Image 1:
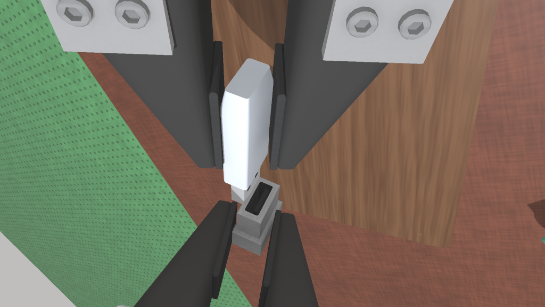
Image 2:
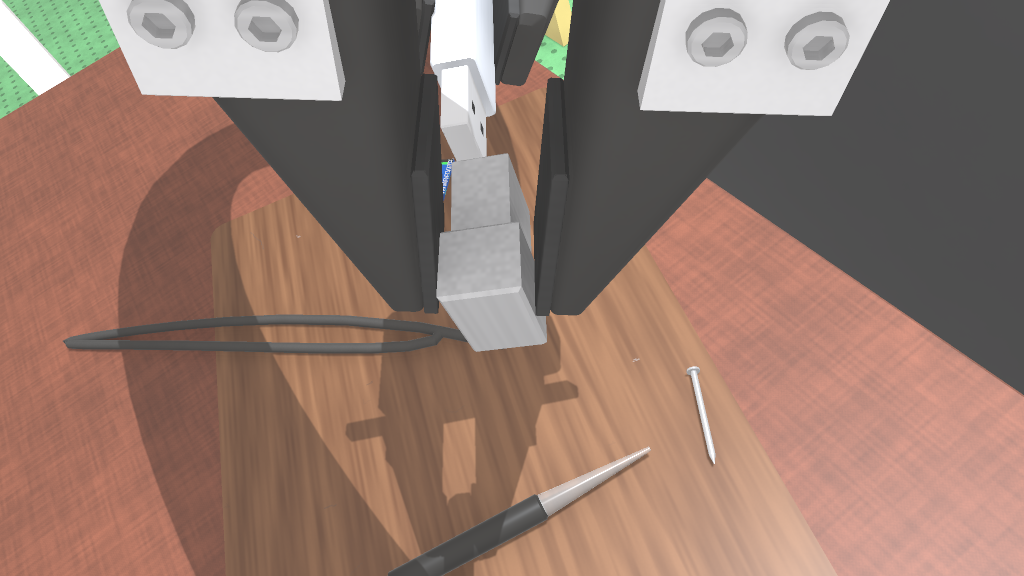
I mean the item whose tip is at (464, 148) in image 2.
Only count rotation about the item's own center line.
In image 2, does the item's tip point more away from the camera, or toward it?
Toward

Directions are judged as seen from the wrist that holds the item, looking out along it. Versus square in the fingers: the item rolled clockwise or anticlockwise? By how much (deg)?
Clockwise, 25 degrees

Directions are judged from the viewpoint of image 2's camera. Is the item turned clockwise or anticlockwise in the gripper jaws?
Anticlockwise

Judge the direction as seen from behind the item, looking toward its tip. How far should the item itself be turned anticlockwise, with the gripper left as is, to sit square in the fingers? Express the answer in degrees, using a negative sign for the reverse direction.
+25

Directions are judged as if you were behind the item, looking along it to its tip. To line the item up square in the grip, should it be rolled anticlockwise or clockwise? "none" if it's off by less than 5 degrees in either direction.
Anticlockwise

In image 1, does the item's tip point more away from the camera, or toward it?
Away
